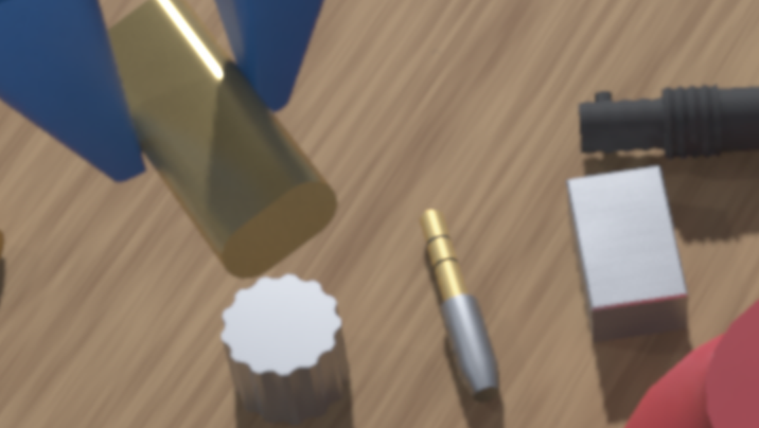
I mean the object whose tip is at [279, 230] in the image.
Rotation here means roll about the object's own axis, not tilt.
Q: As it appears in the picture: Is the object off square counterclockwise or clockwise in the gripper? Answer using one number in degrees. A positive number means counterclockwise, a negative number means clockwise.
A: 16
